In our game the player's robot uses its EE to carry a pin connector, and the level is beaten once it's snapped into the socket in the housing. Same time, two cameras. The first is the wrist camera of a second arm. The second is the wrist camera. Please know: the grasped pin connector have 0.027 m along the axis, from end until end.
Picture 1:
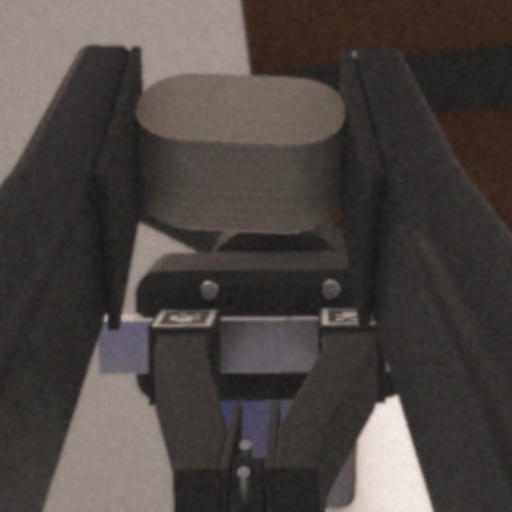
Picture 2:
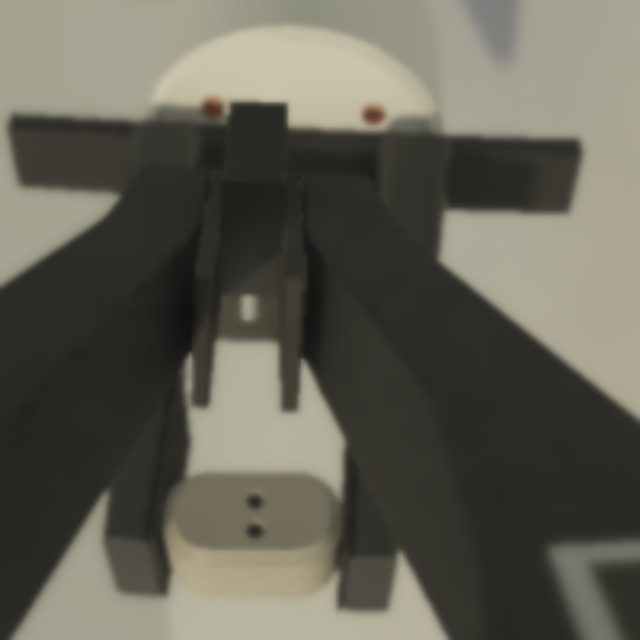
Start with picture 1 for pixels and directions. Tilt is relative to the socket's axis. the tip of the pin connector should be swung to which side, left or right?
right
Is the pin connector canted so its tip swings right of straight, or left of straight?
Left
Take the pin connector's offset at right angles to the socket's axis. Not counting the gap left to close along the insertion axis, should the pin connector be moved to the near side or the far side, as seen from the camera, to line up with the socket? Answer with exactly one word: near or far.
far
